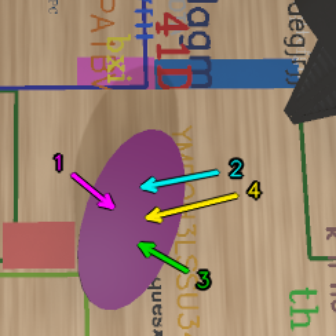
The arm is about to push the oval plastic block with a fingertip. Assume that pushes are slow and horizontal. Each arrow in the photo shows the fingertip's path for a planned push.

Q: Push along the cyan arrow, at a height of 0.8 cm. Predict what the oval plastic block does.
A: It slides, and turns counterclockwise by about 20° (seen from above).

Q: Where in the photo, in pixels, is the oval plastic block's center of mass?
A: (129, 220)

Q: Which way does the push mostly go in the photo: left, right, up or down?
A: left
